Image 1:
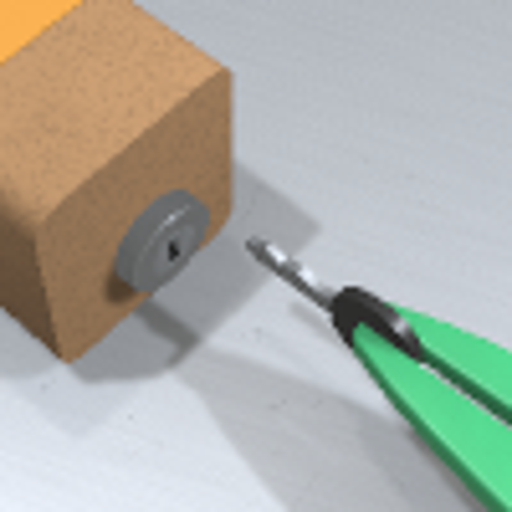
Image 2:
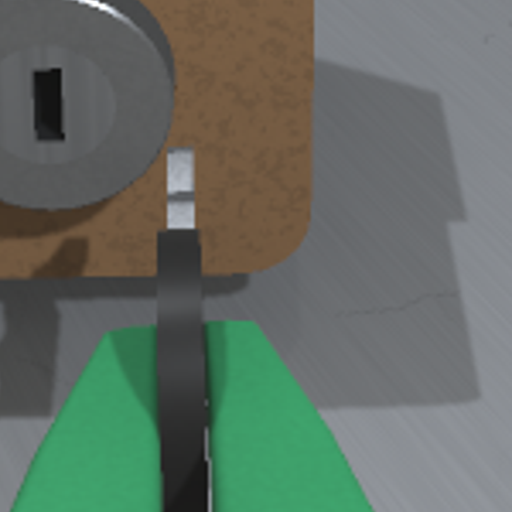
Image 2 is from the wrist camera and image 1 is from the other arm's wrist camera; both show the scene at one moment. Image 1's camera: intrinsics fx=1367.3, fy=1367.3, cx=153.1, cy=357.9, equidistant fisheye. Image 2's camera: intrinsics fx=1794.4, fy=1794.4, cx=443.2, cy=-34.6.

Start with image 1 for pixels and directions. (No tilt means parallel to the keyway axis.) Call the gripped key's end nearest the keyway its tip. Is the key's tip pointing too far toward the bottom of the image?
Yes

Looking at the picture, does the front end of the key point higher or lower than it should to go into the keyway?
lower

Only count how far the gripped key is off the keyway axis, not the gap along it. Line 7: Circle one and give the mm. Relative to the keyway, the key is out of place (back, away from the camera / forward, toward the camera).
Back, away from the camera, 5.7 mm

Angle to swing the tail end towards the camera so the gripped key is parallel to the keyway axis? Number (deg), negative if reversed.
1

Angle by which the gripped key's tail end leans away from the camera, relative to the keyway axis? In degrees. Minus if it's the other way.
1

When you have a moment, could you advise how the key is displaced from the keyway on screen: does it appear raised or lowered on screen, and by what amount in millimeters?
Raised, 13.0 mm
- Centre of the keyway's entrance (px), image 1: [173, 249]
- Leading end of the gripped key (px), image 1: [250, 240]
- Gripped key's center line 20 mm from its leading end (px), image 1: [315, 288]
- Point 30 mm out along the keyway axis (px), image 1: [266, 325]
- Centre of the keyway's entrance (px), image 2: [48, 105]
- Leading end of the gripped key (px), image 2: [180, 156]
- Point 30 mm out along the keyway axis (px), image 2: [16, 261]
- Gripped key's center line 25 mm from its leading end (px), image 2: [182, 297]
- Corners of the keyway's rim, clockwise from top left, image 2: [31, 69], [61, 68], [64, 141], [35, 141]
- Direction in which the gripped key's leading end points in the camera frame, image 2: [-0.14, -0.40, 0.91]
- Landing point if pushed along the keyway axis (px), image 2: [183, 102]
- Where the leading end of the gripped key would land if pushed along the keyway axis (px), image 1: [214, 212]
